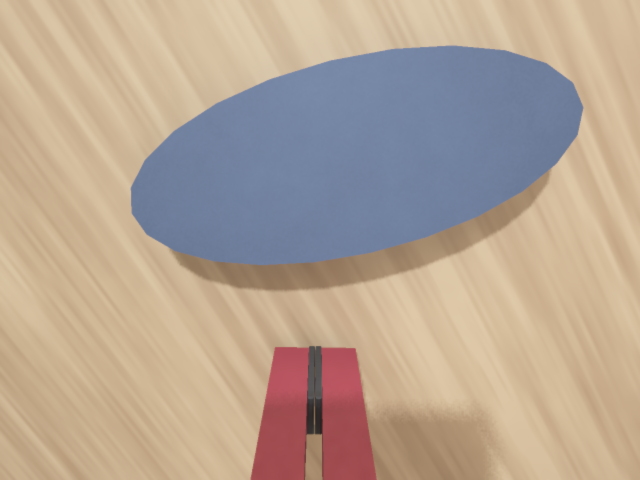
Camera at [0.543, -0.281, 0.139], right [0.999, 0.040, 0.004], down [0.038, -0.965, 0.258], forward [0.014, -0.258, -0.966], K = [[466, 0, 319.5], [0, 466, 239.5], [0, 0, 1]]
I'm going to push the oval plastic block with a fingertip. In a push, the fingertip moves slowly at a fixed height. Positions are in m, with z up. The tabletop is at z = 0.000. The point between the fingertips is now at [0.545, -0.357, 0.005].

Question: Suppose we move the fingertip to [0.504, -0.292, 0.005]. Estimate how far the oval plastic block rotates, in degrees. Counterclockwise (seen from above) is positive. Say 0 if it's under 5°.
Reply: -33
